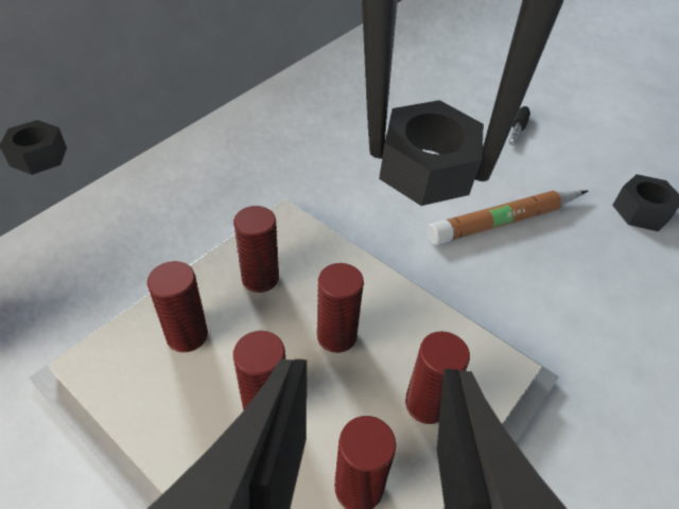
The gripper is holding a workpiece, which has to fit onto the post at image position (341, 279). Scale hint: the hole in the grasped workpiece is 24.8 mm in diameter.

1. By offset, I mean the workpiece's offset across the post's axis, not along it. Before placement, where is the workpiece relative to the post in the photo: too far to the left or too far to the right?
It's too far to the right.
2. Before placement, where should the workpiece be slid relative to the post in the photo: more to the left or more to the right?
It should be slid more to the left.
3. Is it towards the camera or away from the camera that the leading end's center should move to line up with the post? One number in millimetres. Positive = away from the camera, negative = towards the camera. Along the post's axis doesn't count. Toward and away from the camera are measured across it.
-14.4
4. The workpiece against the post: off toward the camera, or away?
away
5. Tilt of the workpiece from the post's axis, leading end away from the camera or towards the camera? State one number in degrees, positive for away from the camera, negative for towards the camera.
5
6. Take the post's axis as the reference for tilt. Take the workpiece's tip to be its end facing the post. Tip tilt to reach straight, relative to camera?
5° toward the camera.
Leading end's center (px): [426, 169]
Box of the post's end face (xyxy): [319, 262, 362, 296]
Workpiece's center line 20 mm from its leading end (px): [435, 133]
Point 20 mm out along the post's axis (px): [343, 252]
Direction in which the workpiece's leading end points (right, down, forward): [-0.06, 0.61, 0.79]
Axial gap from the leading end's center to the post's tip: 64.8 mm
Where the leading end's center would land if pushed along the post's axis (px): [405, 266]
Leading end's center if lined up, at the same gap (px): [348, 181]
